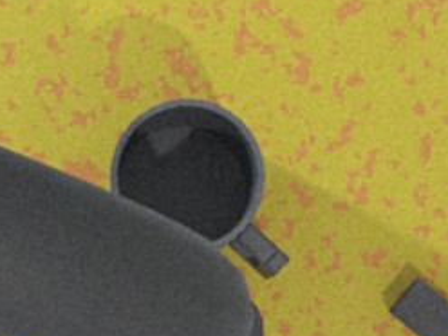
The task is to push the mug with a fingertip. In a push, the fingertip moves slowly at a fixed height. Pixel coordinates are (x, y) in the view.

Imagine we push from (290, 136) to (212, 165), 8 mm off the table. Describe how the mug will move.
It slides, and turns counterclockwise by about 30° (seen from above).
